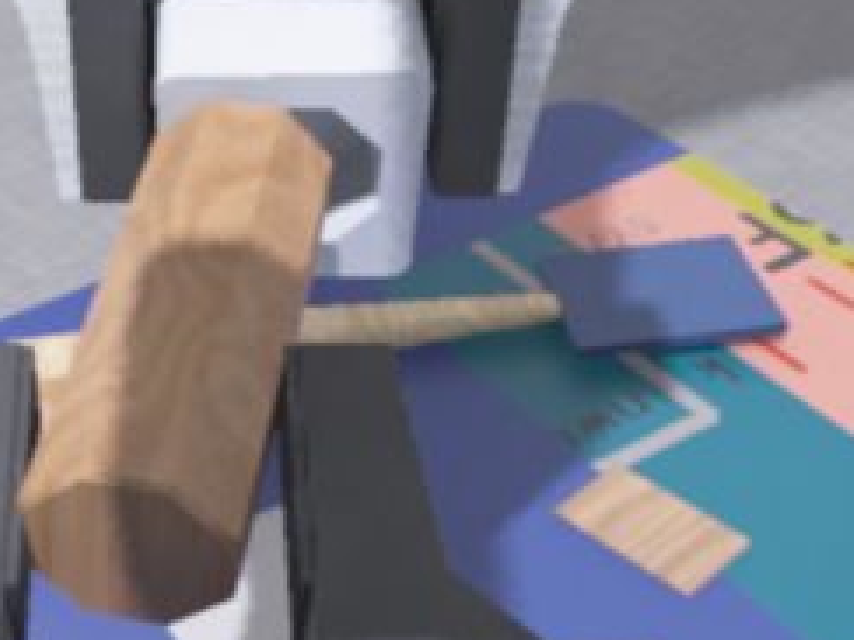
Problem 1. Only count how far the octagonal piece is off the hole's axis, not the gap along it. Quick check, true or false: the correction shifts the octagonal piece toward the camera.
False
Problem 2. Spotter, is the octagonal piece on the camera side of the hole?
Yes
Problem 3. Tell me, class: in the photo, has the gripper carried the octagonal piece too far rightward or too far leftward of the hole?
It has carried it too far leftward.
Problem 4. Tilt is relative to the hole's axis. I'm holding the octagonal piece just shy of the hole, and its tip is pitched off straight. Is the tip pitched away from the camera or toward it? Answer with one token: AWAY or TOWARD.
AWAY
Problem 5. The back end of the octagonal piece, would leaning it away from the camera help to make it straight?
Yes
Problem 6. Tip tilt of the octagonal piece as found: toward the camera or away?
As found, the tip is tilted 4° away from the camera.
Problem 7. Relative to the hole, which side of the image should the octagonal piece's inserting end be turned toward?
Left
